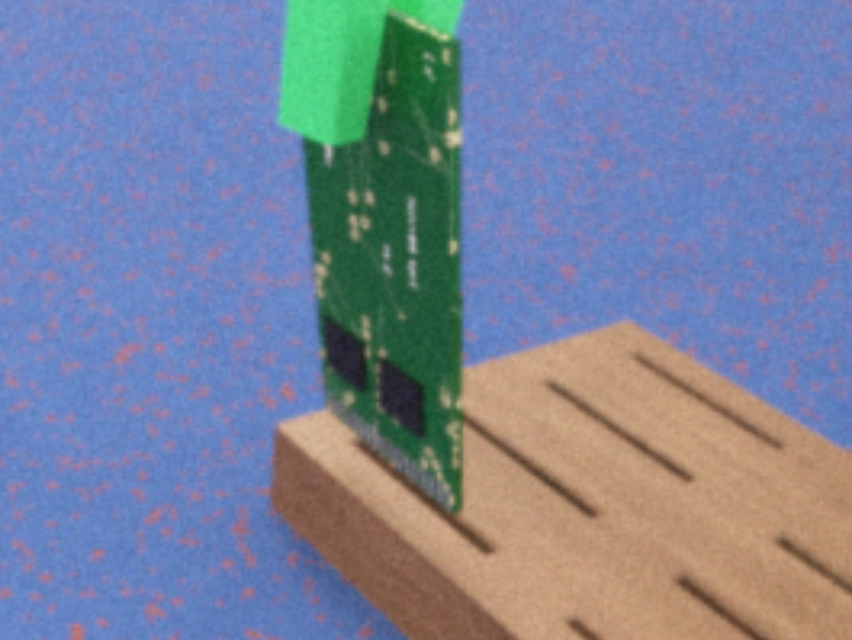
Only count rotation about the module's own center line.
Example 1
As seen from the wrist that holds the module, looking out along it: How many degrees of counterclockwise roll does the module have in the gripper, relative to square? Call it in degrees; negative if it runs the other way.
-17
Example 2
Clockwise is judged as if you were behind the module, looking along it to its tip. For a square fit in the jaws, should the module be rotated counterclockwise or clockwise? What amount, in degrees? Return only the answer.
counterclockwise, 17 deg
